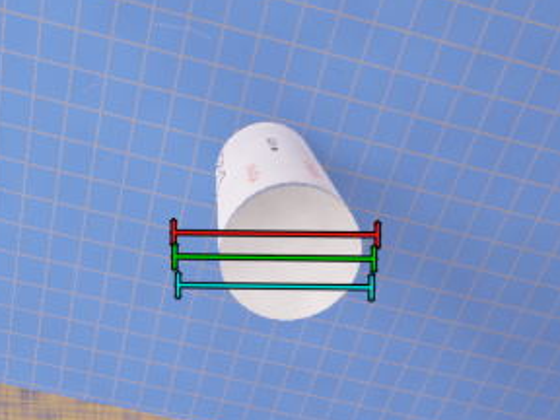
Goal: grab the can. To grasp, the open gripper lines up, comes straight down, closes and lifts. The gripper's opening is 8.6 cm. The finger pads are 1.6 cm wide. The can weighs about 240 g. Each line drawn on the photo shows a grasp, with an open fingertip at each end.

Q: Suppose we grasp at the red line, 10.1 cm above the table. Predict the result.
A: It's held firmly, and lifts cleanly.
